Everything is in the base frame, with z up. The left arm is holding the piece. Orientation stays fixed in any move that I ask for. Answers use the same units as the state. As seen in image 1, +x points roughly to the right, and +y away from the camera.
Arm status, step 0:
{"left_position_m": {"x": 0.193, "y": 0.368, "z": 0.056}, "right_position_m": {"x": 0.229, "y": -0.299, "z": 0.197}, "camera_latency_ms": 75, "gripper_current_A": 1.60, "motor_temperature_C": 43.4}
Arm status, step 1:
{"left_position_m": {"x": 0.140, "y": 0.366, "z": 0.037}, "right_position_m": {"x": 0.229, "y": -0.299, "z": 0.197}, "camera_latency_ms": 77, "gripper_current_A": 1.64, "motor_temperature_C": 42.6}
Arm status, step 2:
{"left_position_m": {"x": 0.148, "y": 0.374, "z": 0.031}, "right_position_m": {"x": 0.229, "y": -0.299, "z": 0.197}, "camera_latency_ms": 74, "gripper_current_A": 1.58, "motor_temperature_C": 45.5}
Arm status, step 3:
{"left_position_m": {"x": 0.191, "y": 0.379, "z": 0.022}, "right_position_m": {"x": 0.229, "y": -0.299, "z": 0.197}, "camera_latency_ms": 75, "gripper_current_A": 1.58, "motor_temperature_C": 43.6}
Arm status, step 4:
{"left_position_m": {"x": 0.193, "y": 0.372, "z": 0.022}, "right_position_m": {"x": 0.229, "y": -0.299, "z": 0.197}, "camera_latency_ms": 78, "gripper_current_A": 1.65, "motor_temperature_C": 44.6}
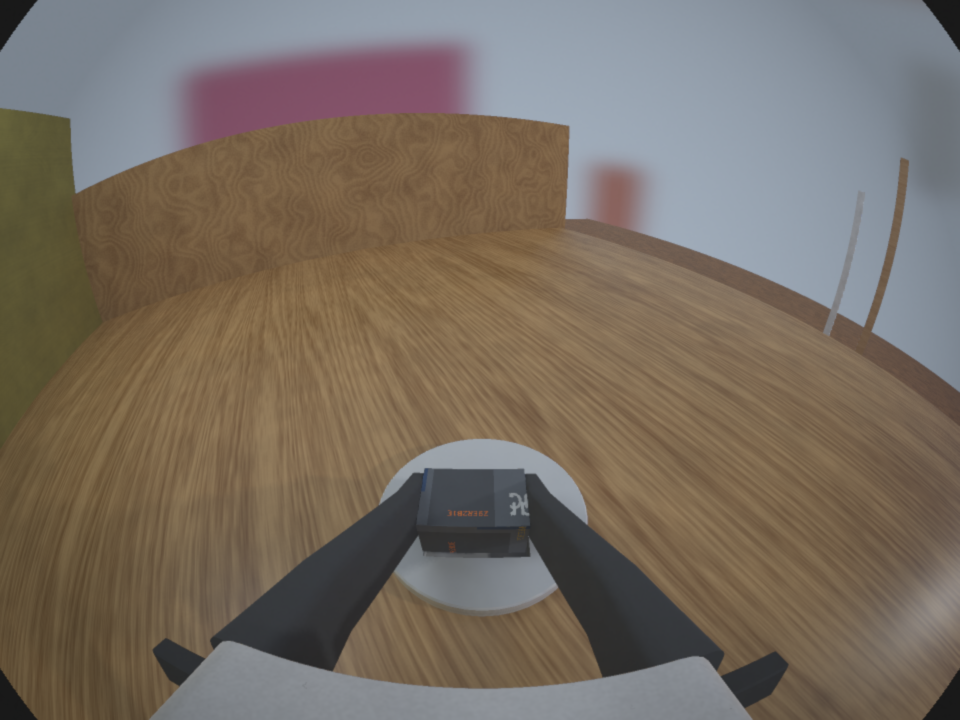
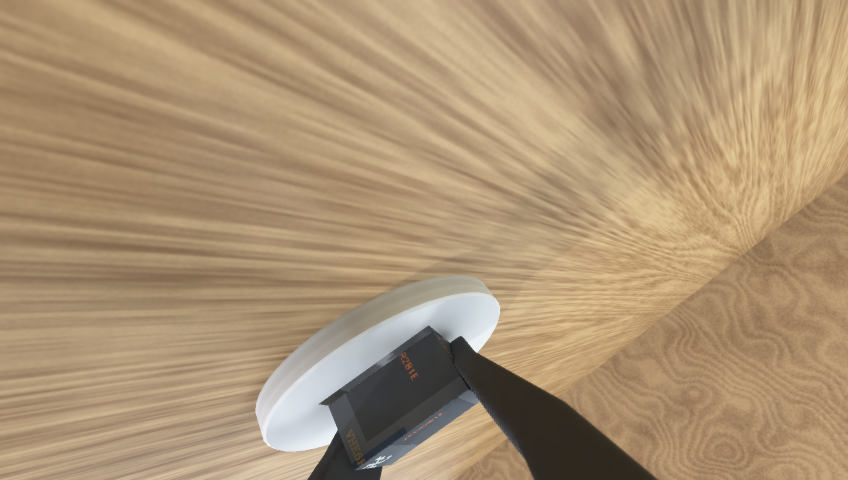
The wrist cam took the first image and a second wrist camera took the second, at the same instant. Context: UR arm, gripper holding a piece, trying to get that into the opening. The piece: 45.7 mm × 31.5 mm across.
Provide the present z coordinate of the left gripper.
0.022

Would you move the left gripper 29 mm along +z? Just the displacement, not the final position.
{"x": 0.000, "y": 0.000, "z": 0.029}

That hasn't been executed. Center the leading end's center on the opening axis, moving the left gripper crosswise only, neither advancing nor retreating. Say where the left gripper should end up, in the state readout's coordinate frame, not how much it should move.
{"x": 0.194, "y": 0.372, "z": 0.022}
